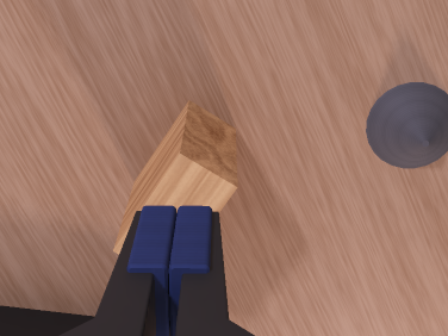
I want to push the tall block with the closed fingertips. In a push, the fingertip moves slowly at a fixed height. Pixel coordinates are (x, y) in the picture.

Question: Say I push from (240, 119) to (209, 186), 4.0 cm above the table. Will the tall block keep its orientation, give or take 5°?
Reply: No.
